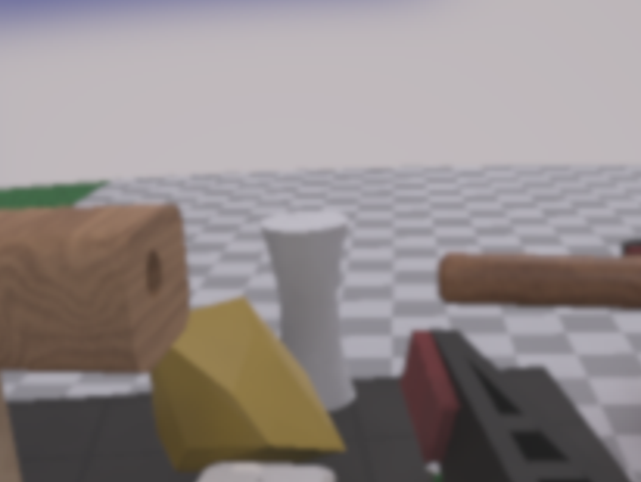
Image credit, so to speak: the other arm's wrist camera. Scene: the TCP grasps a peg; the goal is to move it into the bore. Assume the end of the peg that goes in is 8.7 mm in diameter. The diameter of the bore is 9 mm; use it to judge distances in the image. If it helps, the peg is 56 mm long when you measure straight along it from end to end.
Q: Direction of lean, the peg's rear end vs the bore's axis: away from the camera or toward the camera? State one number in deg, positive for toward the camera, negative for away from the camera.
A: 3
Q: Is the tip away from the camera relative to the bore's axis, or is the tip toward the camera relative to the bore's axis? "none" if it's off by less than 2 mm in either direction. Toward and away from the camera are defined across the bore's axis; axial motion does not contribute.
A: Toward
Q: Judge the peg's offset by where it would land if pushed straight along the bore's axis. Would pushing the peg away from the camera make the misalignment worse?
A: No
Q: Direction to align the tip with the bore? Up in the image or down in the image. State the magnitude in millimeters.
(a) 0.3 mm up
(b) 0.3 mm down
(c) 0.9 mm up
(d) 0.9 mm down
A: c
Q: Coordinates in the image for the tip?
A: (438, 278)
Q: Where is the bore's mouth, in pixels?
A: (153, 274)
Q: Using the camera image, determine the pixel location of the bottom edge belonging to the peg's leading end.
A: (438, 296)
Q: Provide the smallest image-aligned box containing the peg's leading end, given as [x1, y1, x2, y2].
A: [436, 261, 439, 296]
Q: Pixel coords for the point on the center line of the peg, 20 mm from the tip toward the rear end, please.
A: (559, 281)
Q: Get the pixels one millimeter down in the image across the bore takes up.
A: 5.4
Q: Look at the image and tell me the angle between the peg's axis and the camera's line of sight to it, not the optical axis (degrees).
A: 85
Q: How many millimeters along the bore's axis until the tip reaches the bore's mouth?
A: 51.9 mm
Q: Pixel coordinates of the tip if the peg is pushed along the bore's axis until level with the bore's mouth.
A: (138, 279)
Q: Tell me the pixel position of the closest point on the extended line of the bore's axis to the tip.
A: (439, 273)
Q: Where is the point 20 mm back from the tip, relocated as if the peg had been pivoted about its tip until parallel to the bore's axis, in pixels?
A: (559, 279)
